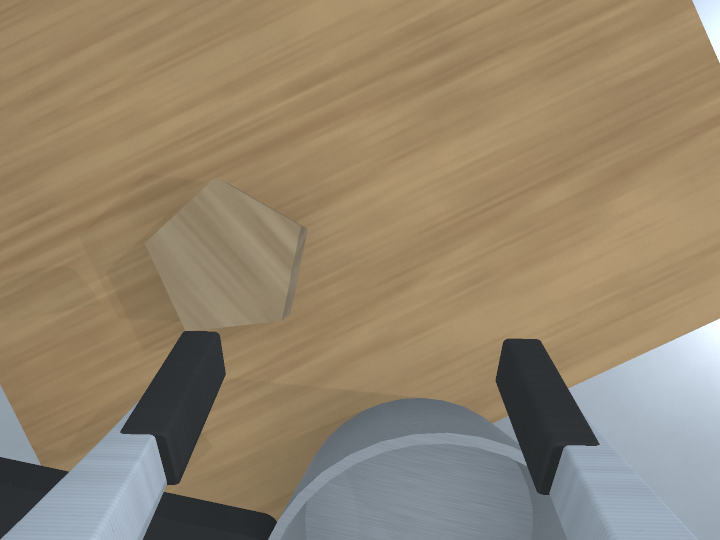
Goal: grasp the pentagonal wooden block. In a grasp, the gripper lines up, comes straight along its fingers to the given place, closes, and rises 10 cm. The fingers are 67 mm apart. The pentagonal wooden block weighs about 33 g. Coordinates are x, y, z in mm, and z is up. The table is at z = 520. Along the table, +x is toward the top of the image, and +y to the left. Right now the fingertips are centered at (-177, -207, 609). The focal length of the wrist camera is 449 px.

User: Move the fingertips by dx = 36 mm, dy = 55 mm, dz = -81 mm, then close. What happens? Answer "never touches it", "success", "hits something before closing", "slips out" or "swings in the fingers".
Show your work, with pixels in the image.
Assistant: Open fingertips: (152, 227) and (311, 230)
Their height above the table: 8 mm
Way in: clear.
The fingers overlap it by 17 mm from their tips.
Width at the pads: 61 mm
Once gripped, the pads press on it head-on.
Weight: about 33 g
Center of mass: (233, 259)
The pads can hold that.
Answer: success
